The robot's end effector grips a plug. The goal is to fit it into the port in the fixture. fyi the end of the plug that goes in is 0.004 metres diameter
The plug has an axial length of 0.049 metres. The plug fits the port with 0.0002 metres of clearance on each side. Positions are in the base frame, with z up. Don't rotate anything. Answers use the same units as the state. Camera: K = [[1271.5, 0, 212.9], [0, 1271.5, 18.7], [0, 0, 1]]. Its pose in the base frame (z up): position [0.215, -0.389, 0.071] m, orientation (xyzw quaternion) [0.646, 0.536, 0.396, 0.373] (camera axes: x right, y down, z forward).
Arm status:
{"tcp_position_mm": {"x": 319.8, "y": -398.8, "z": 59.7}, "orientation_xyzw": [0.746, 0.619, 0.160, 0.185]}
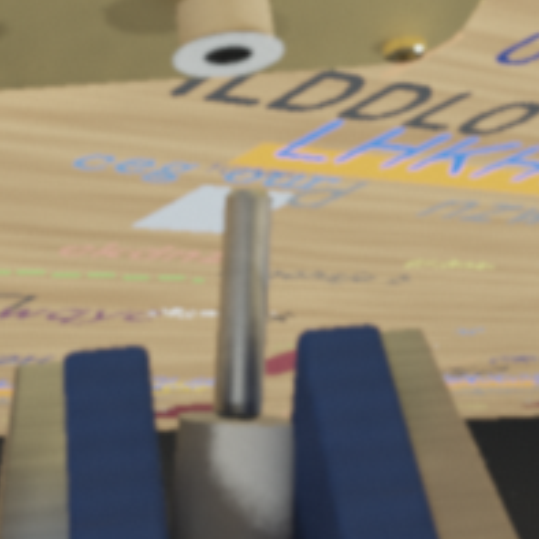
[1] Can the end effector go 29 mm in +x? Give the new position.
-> {"x": 348.8, "y": -398.8, "z": 59.7}
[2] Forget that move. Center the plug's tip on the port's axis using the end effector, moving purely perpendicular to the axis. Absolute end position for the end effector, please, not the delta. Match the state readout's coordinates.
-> {"x": 318.9, "y": -399.0, "z": 59.7}
